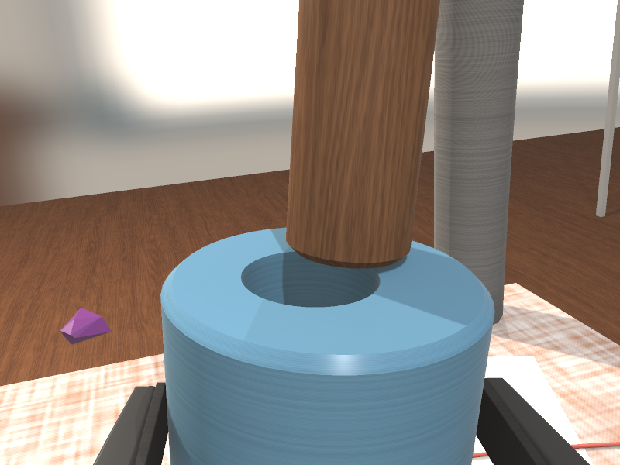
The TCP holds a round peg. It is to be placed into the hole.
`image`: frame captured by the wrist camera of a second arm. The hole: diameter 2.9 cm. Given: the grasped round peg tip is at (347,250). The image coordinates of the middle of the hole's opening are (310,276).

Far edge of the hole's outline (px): (313,251)
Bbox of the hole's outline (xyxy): [240, 251, 379, 307]
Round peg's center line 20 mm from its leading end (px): (354,164)
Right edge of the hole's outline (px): (379,279)
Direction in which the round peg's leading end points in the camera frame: [-0.07, 0.96, 0.28]
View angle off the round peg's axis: 72.2 deg
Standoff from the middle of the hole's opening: 1 mm
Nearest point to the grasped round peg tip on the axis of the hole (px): (310,272)
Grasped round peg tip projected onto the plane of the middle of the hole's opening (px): (346,253)
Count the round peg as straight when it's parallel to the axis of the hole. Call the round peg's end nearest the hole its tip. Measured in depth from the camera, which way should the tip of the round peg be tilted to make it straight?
Away from the camera
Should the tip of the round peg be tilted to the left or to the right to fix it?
The tip should be tilted to the right.
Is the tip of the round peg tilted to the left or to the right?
The tip is tilted to the left.
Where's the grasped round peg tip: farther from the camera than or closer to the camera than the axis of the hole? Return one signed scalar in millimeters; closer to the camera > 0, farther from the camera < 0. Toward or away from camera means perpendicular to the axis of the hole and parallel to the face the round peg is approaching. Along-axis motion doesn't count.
-14
